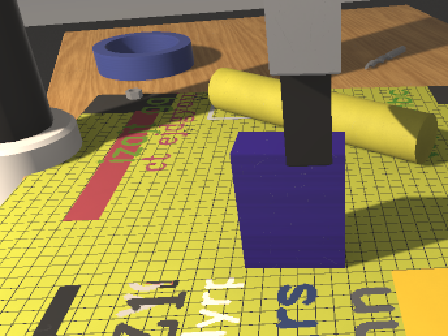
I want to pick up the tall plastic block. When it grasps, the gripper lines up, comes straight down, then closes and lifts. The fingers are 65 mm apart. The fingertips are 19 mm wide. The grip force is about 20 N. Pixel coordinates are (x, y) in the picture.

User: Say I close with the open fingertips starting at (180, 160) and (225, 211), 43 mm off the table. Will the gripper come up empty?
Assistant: Yes
